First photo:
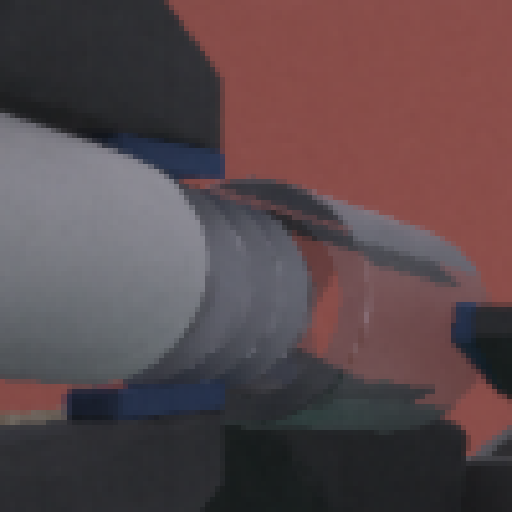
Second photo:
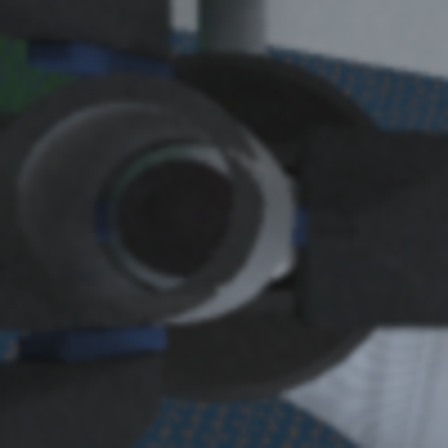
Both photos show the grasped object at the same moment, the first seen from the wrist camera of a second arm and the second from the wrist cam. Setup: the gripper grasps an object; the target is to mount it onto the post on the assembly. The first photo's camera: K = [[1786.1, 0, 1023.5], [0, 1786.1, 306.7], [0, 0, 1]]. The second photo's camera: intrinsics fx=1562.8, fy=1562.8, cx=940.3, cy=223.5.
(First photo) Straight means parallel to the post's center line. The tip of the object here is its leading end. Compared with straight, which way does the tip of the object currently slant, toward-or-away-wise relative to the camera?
Away from the camera
